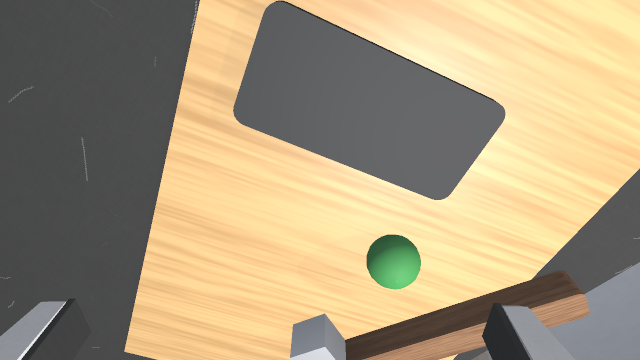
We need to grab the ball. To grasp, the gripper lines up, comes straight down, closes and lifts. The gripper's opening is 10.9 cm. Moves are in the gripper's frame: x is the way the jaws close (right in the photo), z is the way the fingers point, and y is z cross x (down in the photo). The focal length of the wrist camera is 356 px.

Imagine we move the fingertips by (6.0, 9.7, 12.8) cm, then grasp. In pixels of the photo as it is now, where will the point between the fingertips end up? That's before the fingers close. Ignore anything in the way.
(392, 260)

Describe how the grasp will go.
It's held firmly, and lifts cleanly.
